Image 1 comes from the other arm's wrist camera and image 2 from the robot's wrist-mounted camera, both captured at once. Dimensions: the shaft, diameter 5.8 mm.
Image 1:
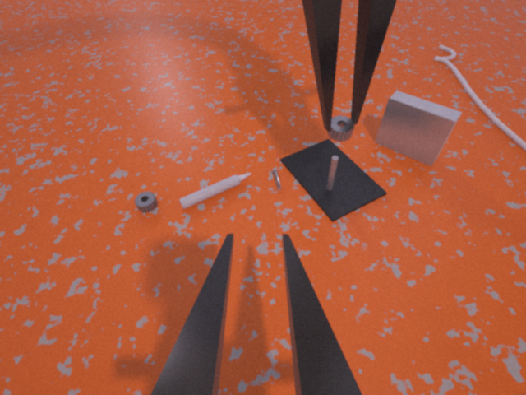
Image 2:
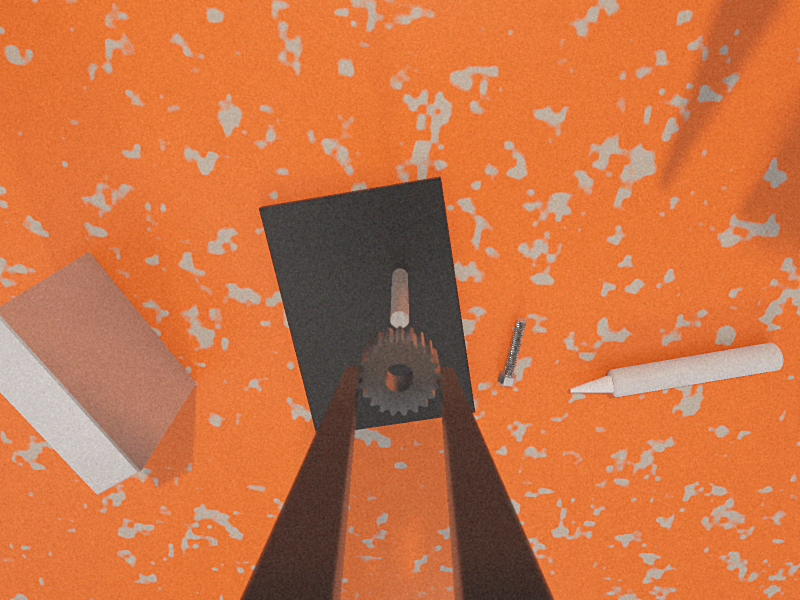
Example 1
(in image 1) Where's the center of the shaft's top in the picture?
(335, 157)
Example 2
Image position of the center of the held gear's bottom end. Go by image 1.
(339, 133)
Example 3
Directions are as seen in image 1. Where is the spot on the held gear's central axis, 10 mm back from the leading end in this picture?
(341, 124)
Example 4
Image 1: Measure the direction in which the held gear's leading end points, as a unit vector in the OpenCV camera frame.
[0.02, 0.56, 0.83]
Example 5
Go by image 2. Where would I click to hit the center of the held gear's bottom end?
(399, 362)
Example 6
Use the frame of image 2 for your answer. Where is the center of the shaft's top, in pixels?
(399, 320)
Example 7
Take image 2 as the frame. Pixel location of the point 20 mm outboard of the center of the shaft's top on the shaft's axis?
(399, 348)
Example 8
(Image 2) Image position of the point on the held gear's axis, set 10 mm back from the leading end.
(399, 377)
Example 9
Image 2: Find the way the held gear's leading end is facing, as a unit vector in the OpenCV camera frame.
[0.00, -0.26, 0.96]
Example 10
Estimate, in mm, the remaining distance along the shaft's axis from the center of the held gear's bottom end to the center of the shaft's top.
26.9 mm
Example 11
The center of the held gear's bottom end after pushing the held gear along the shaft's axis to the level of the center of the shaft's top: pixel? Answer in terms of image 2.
(399, 323)
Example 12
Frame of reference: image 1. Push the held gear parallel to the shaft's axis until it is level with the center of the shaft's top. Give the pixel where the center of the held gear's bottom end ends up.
(334, 156)
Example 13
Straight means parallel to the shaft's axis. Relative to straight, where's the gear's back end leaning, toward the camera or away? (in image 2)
It's leaning toward the camera.
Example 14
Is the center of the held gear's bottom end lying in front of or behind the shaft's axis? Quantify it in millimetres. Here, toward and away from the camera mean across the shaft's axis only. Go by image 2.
Behind, 0.8 mm
